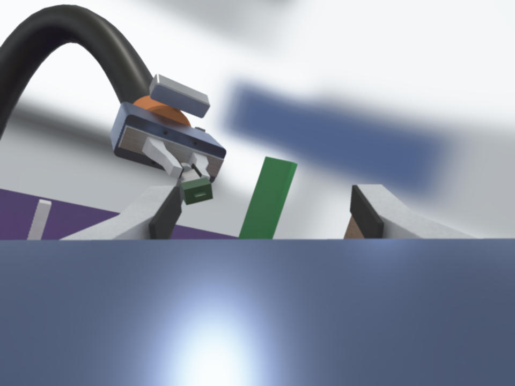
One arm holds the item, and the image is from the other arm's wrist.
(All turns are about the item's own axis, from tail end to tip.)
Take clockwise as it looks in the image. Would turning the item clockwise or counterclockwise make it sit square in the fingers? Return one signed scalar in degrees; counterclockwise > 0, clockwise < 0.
-30
